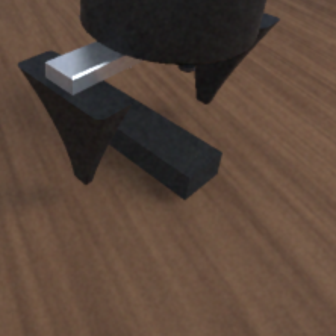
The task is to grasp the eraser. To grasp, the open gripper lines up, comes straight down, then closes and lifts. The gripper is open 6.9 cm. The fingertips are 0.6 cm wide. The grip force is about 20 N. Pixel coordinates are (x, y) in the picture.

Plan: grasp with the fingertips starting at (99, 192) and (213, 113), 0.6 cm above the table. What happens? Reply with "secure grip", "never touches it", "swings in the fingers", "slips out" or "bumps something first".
secure grip
